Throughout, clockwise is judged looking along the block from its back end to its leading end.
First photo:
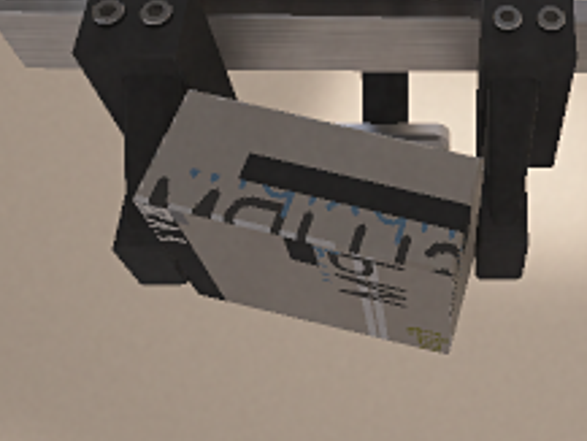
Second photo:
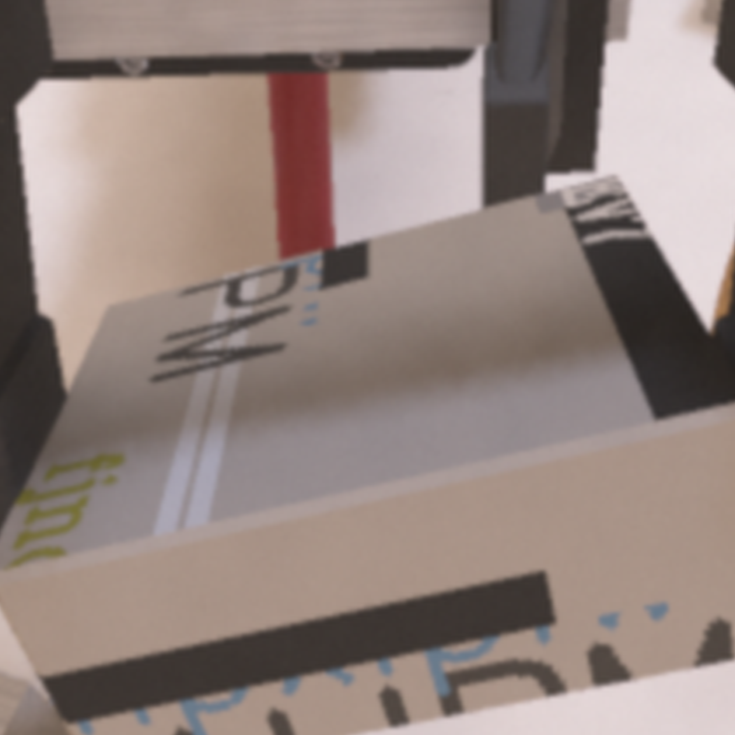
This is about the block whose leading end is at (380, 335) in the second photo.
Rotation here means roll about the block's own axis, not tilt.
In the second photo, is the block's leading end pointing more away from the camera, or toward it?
Away

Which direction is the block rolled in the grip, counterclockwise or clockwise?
Counterclockwise

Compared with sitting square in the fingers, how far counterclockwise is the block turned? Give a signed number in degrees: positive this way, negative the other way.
14
